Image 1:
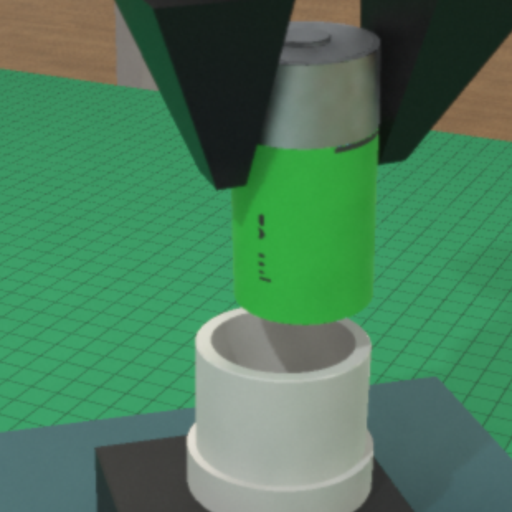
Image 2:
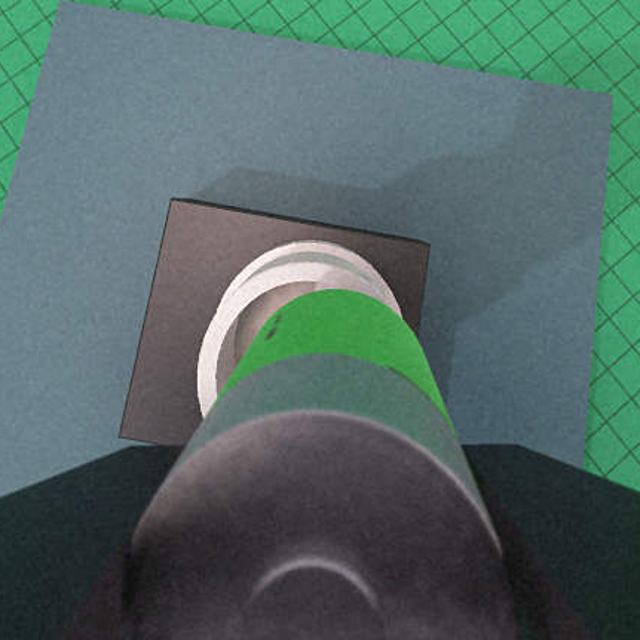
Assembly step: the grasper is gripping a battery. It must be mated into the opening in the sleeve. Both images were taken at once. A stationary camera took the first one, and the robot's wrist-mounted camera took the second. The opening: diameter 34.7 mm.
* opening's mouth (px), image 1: (283, 339)
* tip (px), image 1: (303, 292)
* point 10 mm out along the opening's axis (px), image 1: (284, 301)
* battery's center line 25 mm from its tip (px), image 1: (303, 195)
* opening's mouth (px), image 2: (305, 375)
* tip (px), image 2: (336, 386)
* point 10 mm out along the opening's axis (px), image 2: (304, 390)
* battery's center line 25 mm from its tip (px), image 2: (330, 445)
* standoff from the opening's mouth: 1.09 cm
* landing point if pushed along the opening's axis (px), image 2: (334, 370)
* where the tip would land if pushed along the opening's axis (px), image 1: (301, 334)

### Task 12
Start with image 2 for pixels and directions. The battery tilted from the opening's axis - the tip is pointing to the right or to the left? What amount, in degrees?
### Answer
3° right

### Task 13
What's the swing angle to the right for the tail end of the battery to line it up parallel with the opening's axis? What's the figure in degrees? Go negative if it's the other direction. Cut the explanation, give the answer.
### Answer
3

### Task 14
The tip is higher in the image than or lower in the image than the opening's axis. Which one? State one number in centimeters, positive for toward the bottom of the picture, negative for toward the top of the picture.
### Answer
-0.09

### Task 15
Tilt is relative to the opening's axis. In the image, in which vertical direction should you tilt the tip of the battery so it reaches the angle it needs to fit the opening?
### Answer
Down
